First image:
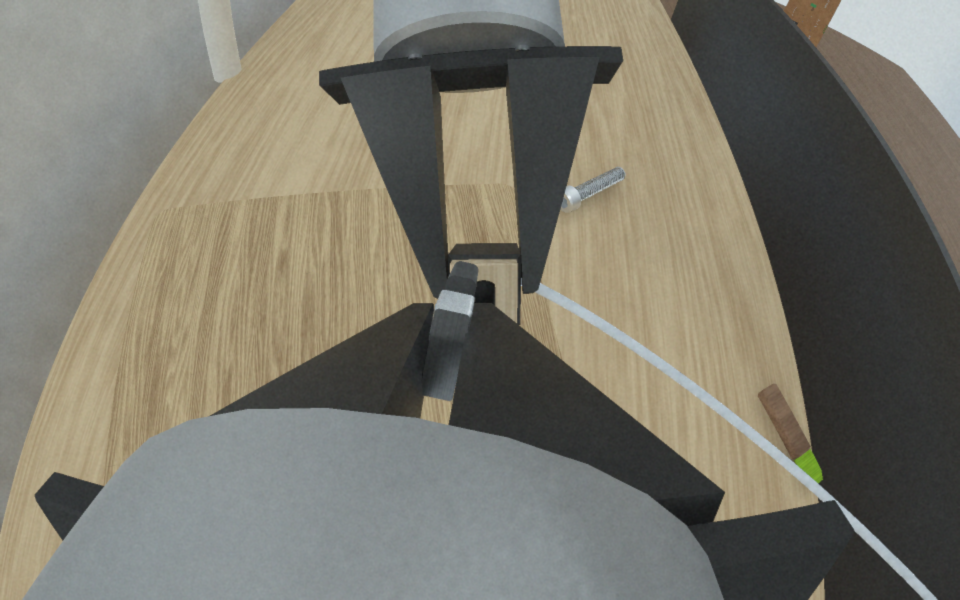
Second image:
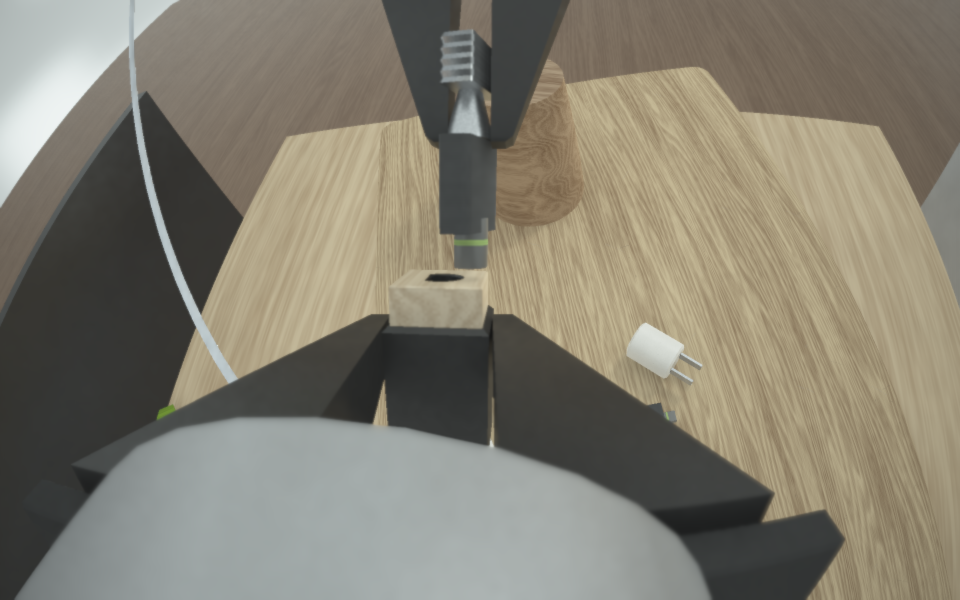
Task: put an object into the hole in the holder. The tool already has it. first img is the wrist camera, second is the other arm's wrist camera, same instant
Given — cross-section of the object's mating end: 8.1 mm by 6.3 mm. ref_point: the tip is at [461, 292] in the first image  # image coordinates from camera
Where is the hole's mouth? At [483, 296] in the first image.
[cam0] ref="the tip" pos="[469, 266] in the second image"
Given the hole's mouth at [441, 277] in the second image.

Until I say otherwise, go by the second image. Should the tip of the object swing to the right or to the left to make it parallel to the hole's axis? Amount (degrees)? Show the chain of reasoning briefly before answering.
Tip at [469, 266]
30 mm back along its center line: [470, 129]
If it were straight, that would be at [470, 128]
The difference has a component of 0.4 px to the right
At about 4.68 px/mm, that's 0.4 / 4.68 = 0.1 mm
Its tail end leans asin(0.1 / 30) = 0° that way
Answer: 0°
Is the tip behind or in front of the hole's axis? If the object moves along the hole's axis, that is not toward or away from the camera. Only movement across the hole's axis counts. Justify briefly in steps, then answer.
The second image: tip at [469, 266], hole at [441, 277]
The first image: tip at [461, 292], hole at [483, 296]
Let g be the gap along the axis, d the offset away from the second image's camera, and s the offset to the right in the second image
s ≈ 6.1 mm
In the second image it looks 2.3 mm out along the axis: 0.98 g + 0.19 d - 0.01 s = 2.3
In the first image it looks -0.4 mm out along the axis: 0.22 g + 0.95 d + 0.24 s = -0.4
Solving: g = 2.9 mm, d = -2.6 mm
Answer: in front
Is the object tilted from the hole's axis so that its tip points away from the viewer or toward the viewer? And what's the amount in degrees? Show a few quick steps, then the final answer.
Tip at [469, 266]
30 mm back along its center line: [470, 129]
If it were straight, that would be at [470, 128]
The difference has a component of 0.6 px away from the viewer
At about 0.54 px/mm, that's 0.6 / 0.54 = 1.1 mm
Its tail end leans asin(1.1 / 30) = 2° that way, so its tip points toward the viewer
Answer: toward, 2°
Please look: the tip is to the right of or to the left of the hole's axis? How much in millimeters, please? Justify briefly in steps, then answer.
Tip at [469, 266], hole at [441, 277]
Gap along the axis ≈ 2.9 mm
Pushed straight in, it lands at [469, 279]
Its miss has a component of 27.3 px to the right
Scale that way ≈ 4.5 px/mm
Offset = 27.3 / 4.5 = 6.1 mm
Answer: right, 6.1 mm
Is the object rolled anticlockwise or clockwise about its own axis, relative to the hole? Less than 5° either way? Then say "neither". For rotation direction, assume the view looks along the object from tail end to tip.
clockwise
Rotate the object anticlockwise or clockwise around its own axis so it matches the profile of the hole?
anticlockwise
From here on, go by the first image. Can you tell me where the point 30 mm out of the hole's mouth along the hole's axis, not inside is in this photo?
[480, 324]
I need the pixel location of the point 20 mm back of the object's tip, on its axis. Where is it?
[456, 312]
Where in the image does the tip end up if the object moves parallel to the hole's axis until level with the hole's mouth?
[462, 290]
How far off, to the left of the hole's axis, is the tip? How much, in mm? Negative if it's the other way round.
6.4
